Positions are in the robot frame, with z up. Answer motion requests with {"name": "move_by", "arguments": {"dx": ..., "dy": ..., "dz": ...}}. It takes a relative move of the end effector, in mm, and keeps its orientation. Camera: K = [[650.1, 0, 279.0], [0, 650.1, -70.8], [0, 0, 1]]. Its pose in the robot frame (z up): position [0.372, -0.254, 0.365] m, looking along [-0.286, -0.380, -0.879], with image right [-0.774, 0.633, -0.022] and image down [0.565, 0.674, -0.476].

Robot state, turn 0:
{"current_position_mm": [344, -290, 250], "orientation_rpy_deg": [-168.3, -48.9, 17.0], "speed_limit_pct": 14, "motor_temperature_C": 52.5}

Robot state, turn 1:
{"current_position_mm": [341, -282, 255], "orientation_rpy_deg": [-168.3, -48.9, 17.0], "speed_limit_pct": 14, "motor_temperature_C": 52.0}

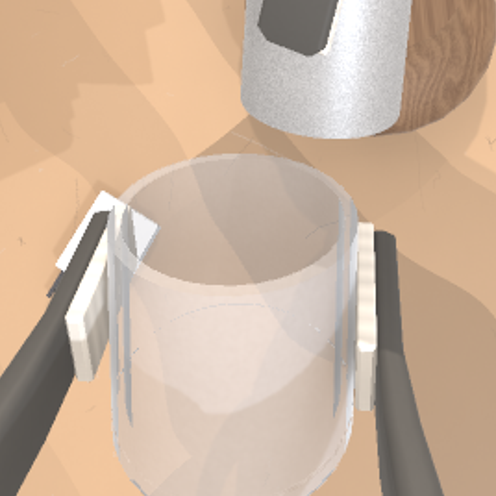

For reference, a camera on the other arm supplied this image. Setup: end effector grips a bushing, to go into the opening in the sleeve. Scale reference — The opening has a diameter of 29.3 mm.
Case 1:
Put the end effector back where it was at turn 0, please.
{"name": "move_by", "arguments": {"dx": 3, "dy": -8, "dz": -5}}
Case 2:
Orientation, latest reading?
[-168.3, -48.9, 17.0]
